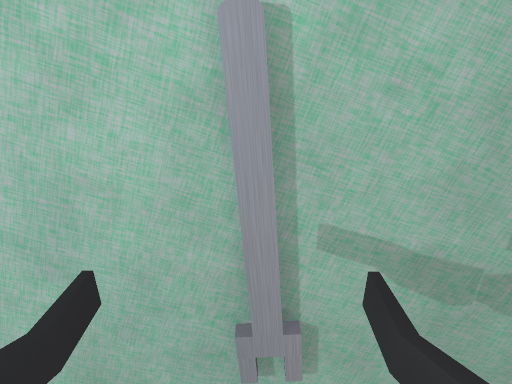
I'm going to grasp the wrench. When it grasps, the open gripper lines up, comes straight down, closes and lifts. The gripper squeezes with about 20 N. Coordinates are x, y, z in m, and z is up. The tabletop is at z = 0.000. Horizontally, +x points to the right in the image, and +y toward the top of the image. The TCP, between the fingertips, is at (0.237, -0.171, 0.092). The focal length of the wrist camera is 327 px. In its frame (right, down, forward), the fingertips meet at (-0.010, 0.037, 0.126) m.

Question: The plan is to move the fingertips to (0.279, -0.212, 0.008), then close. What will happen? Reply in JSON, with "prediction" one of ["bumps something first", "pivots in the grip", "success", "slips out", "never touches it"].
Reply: {"prediction": "success"}

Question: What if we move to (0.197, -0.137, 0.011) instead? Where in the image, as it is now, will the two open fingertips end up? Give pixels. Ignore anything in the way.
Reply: (79, 143) and (260, 144)

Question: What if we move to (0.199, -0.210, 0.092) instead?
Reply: (27, 358) and (264, 359)

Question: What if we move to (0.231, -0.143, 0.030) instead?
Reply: (129, 164) and (325, 165)

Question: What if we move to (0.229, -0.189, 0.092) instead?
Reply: (86, 323) and (338, 324)

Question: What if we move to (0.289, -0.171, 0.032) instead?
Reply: (240, 213) and (427, 214)

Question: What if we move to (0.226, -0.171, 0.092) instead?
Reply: (70, 287) and (337, 289)

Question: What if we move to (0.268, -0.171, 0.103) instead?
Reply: (171, 307) and (461, 308)

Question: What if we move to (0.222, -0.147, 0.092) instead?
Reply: (41, 234) and (331, 235)
